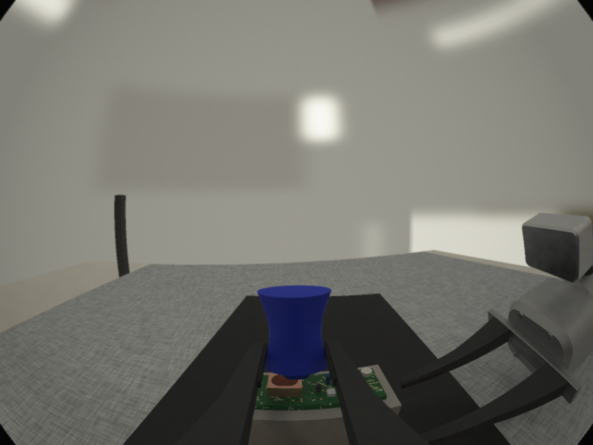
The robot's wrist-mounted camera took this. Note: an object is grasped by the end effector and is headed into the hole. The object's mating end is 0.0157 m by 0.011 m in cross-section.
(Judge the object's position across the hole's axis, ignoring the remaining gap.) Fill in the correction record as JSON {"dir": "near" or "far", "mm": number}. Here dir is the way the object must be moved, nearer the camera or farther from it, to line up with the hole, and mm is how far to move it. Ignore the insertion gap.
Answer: {"dir": "far", "mm": 7.9}
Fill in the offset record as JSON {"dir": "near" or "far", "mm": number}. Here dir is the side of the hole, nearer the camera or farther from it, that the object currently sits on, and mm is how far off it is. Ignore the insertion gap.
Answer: {"dir": "near", "mm": 7.9}
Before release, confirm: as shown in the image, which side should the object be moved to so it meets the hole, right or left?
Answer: Left
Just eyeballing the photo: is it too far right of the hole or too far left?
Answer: It's too far right.
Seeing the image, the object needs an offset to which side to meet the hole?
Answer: The left
